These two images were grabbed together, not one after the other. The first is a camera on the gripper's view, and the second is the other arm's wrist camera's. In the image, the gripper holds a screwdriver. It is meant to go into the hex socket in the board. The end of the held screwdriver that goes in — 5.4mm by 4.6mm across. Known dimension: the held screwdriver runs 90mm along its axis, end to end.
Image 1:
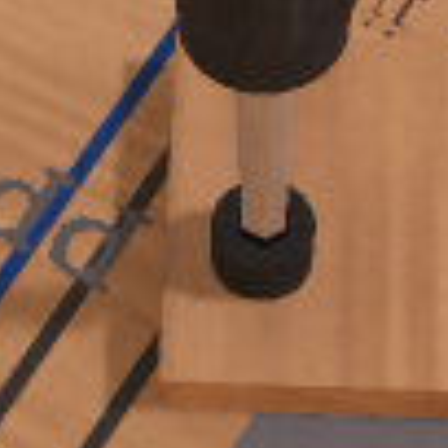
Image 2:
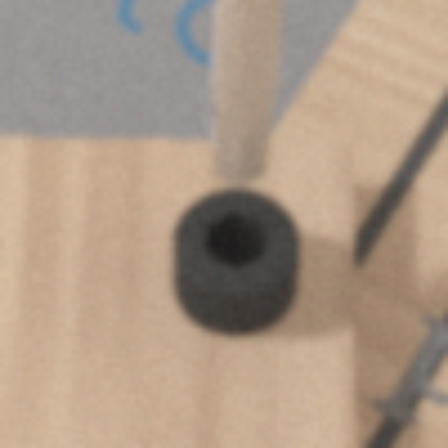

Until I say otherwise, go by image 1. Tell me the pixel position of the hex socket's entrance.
(263, 222)
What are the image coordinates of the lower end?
(263, 218)
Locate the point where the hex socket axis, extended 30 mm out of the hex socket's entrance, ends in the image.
(272, 56)
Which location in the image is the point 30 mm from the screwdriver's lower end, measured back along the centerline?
(263, 48)
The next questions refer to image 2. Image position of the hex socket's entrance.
(236, 238)
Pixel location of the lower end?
(239, 164)
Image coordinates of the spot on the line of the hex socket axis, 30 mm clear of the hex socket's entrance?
(240, 27)
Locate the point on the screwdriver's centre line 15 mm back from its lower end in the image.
(246, 56)
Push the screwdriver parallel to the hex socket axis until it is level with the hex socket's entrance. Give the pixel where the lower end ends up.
(238, 206)
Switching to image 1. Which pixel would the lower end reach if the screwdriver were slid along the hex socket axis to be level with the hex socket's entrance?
(262, 249)
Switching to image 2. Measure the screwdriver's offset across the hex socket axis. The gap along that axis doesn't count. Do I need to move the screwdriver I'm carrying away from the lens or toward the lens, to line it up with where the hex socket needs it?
I need to move it toward the lens.
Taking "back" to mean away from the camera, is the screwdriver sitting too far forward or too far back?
too far back
